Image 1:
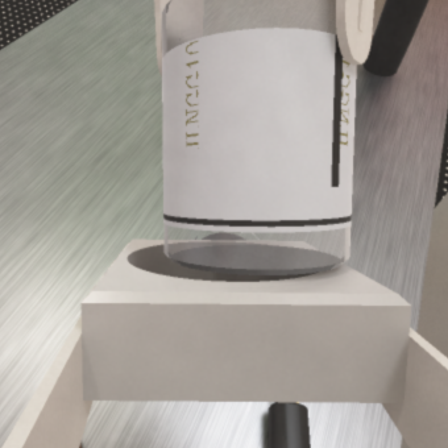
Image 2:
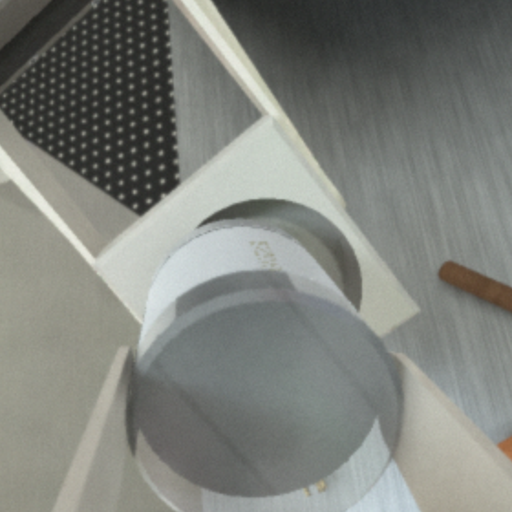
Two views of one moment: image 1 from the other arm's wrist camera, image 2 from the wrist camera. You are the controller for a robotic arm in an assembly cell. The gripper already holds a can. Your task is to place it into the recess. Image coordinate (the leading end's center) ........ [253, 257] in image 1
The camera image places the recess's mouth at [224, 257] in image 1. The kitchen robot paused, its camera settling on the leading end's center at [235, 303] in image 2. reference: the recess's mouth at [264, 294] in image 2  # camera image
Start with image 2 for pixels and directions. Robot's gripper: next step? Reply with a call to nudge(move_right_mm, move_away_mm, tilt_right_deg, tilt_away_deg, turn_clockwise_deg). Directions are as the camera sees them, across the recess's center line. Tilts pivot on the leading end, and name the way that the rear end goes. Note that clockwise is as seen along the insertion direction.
nudge(10.2, -0.4, -1, -1, 0)
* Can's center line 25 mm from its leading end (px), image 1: [254, 182]
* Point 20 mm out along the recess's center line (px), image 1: [225, 199]
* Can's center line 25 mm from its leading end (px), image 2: [242, 330]
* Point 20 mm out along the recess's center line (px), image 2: [270, 314]
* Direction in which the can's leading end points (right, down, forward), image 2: [0.01, -0.28, 0.96]
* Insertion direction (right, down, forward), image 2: [0.04, -0.27, 0.96]
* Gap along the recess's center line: 1 mm
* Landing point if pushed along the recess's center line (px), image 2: [235, 302]
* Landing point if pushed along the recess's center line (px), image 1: [253, 259]
